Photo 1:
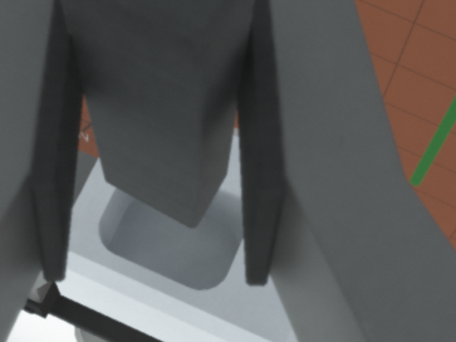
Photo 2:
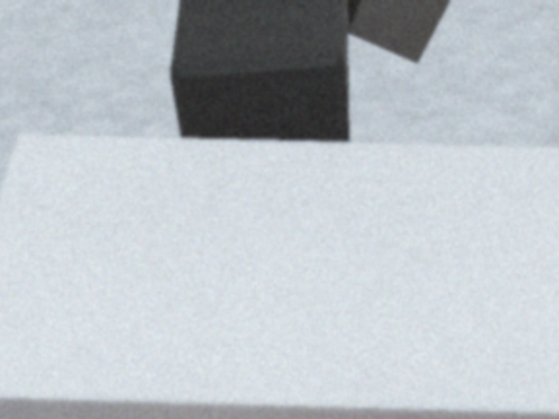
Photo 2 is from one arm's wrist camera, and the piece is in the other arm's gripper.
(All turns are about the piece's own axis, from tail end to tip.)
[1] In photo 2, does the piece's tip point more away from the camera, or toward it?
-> toward

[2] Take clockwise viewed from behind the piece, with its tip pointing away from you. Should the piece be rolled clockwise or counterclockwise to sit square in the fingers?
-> counterclockwise

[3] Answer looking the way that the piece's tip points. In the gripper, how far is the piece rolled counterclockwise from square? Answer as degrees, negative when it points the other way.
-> -29
